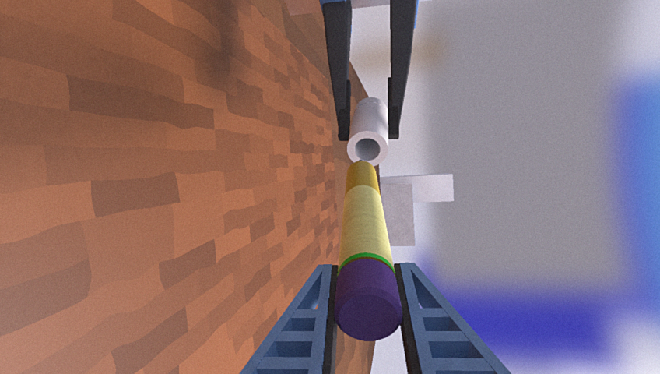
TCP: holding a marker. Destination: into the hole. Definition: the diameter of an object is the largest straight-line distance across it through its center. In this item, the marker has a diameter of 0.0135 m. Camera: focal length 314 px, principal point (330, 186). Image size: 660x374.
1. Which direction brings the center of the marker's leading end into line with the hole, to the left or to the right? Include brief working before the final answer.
Leading end at (360, 160), hole at (367, 149)
Gap along the axis ≈ 10.5 mm
Pushed straight in, it lands at (361, 150)
Its miss has a component of 5.4 px to the left
Scale that way ≈ 1.79 px/mm
Offset = 5.4 / 1.79 = 3.0 mm
Answer: right
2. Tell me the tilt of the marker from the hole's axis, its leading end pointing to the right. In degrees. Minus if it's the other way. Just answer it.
-3
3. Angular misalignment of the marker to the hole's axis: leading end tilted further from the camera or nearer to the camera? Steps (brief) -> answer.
Leading end at (360, 160)
50 mm back along its center line: (362, 195)
If it were straight, that would be at (352, 223)
The difference has a component of 26.0 px nearer to the camera
At about 1.92 px/mm, that's 26.0 / 1.92 = 13.5 mm
Its rear end leans asin(13.5 / 50) = 16° that way, so its leading end points further from the camera
Answer: further
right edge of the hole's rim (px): (380, 151)
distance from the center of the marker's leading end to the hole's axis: 3.2 mm
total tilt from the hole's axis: 16°
